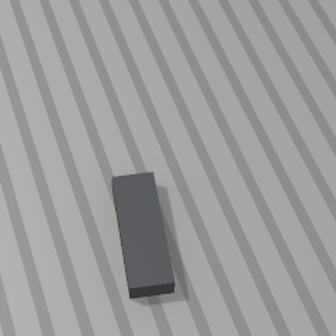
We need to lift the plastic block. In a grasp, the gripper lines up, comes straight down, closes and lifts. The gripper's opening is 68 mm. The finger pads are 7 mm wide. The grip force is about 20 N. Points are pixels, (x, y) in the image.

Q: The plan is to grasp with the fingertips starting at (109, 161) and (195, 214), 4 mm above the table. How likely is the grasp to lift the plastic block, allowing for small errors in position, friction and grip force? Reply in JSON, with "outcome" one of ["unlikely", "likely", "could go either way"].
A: {"outcome": "unlikely"}
